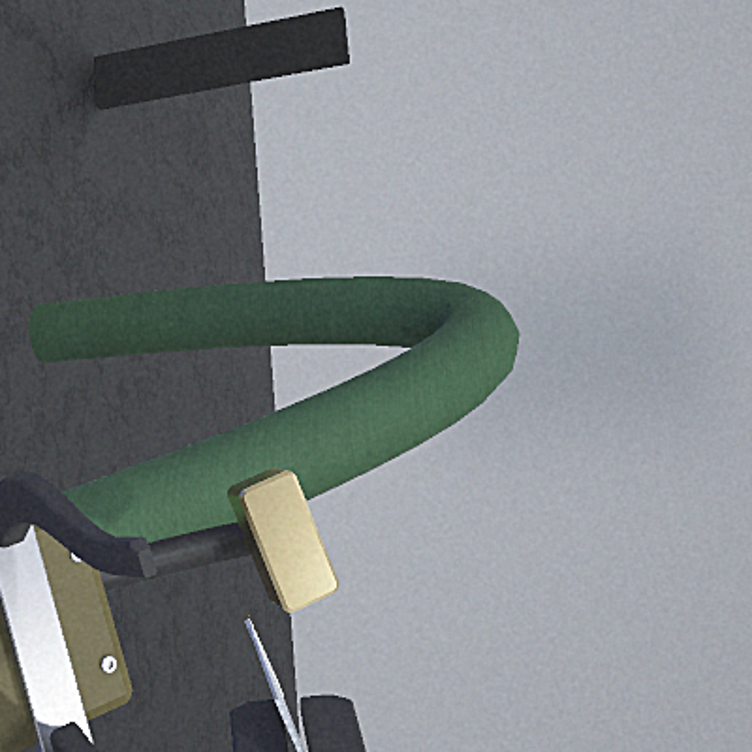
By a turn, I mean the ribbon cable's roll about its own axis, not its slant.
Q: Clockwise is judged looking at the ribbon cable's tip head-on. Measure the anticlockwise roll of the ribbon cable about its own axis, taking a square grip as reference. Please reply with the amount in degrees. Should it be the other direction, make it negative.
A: -19.1
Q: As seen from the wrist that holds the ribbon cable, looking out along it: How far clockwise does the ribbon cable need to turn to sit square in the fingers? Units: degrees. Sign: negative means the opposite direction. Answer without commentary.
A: 19.1
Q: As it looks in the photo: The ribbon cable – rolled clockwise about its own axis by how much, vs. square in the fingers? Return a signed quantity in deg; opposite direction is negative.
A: -19.1
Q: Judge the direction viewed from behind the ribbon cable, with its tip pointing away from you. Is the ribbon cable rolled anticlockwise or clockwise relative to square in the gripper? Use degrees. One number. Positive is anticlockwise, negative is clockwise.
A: 19.1
